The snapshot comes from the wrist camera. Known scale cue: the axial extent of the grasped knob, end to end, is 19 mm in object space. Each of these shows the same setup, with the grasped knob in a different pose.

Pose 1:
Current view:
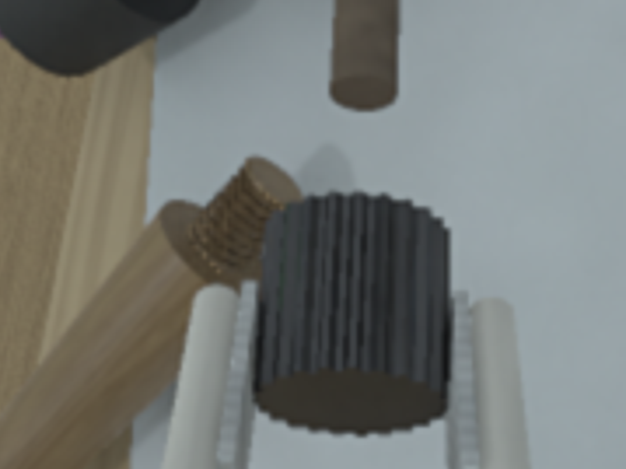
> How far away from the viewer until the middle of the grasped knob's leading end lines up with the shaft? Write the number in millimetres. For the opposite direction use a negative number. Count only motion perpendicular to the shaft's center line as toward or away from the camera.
0
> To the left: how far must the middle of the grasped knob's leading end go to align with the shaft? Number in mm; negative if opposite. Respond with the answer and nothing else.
0
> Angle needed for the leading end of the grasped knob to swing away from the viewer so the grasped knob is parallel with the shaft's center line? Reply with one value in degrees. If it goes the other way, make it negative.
0
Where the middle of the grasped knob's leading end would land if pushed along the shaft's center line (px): [363, 94]
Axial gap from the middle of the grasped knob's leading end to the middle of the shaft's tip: 18 mm

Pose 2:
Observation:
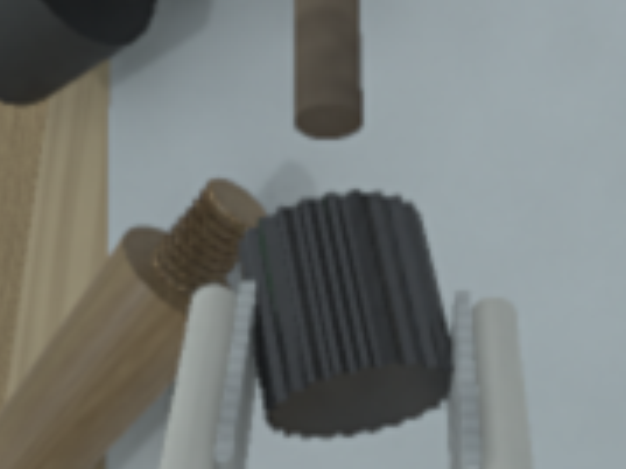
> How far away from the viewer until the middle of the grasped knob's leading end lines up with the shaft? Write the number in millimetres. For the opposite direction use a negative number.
-1
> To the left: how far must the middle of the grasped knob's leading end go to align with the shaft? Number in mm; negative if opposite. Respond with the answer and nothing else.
0
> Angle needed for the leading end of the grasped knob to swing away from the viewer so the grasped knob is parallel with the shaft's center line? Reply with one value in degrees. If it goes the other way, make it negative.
0
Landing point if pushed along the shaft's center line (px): [328, 128]
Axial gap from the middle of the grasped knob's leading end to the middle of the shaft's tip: 14 mm

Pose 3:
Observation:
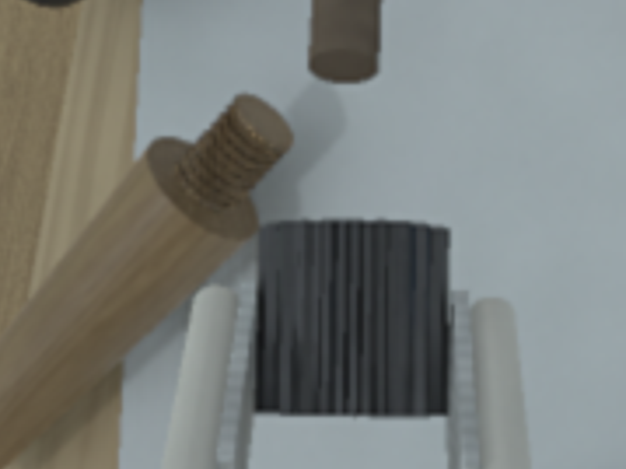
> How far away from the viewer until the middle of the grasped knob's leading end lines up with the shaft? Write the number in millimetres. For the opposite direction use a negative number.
-3
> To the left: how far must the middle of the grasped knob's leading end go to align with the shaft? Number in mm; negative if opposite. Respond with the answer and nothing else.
2
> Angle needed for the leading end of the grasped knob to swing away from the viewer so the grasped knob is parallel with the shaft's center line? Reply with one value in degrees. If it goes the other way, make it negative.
16
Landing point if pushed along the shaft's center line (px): [360, 79]
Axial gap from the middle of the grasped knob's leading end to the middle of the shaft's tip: 18 mm

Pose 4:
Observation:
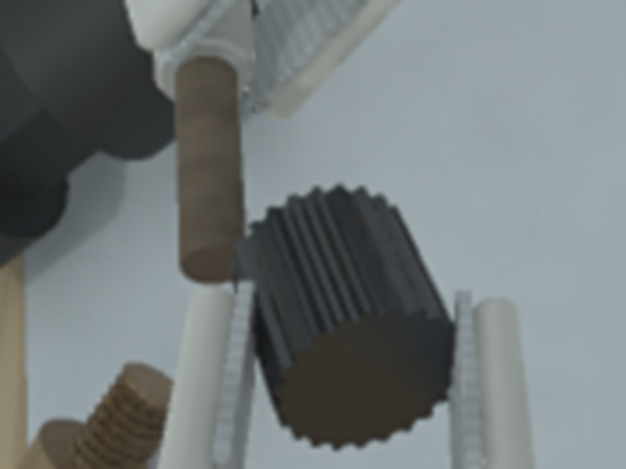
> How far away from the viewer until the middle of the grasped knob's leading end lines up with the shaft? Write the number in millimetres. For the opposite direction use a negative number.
5
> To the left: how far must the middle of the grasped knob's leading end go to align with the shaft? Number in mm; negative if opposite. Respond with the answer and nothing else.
12
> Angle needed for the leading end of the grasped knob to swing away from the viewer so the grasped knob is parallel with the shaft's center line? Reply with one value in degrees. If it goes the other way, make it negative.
-12
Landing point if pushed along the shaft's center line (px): [317, 233]
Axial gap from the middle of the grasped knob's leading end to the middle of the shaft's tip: 3 mm

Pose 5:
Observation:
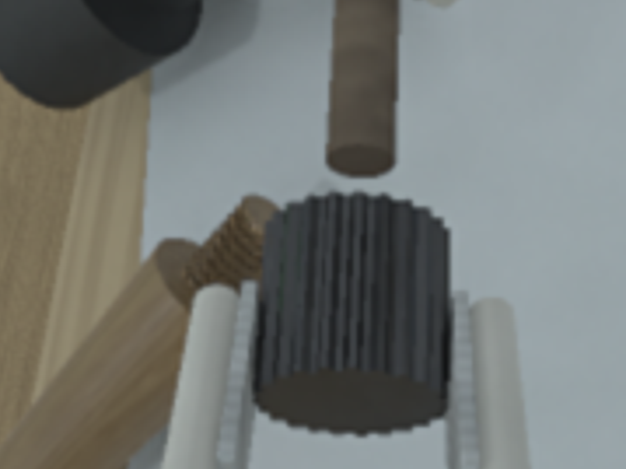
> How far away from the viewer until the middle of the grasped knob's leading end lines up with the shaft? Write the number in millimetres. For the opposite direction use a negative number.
0
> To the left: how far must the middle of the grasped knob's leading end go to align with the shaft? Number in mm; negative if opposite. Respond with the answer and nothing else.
0
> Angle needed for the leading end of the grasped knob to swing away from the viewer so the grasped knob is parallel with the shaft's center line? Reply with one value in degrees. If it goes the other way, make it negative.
0
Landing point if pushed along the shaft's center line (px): [360, 162]
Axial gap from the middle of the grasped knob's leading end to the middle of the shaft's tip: 9 mm

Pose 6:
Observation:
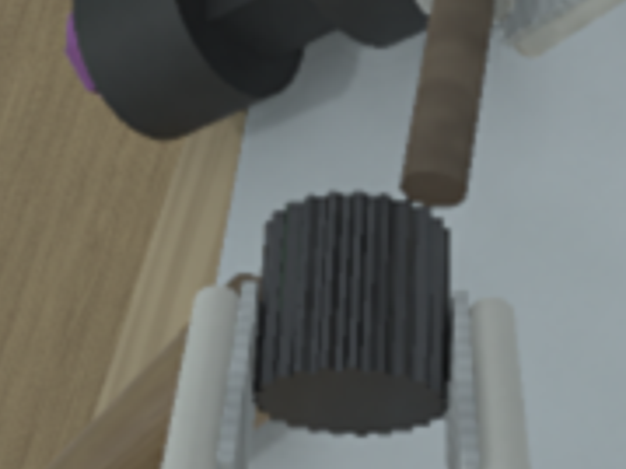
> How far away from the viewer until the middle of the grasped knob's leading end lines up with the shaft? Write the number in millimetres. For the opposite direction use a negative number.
5
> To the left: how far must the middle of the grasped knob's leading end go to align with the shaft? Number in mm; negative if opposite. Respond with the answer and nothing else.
-8
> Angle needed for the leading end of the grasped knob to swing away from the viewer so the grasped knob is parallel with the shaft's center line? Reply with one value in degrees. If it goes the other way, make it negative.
3
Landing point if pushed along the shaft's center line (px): [373, 154]
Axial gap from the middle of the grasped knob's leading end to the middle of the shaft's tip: 11 mm

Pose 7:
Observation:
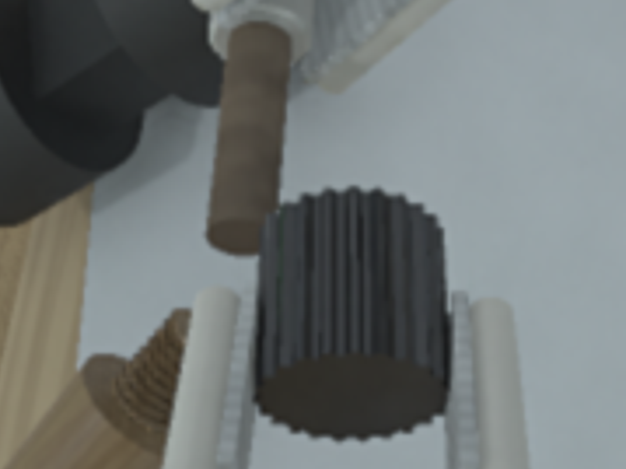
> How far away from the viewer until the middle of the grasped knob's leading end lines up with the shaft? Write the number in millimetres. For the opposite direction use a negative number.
4
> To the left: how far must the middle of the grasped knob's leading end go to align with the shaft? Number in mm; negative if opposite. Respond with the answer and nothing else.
12
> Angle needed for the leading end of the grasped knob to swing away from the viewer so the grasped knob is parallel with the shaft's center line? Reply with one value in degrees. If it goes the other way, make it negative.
0
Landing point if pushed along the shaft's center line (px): [352, 227]
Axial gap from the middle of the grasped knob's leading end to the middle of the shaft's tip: 1 mm
